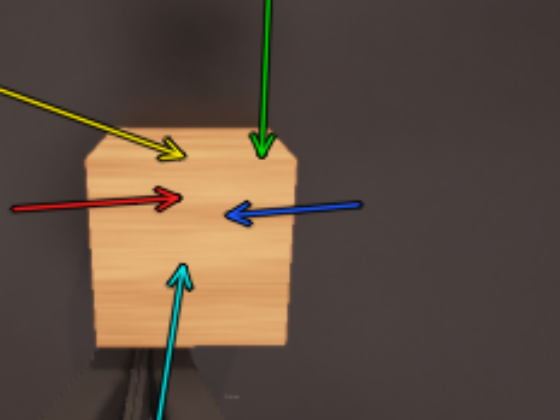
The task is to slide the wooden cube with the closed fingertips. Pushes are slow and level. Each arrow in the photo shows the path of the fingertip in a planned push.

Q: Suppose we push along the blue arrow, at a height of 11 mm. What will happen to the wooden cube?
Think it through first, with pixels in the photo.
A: The push goes from (359, 204) to (228, 215).
In the photo, it goes mostly left.
The center of mass is at (191, 227). Projected to the push's height, it's at (191, 218).
The push's line passes through the center of mass.
Pushing left, through the center of mass, slides it with almost no turn.
Answer: It slides along with almost no turn.
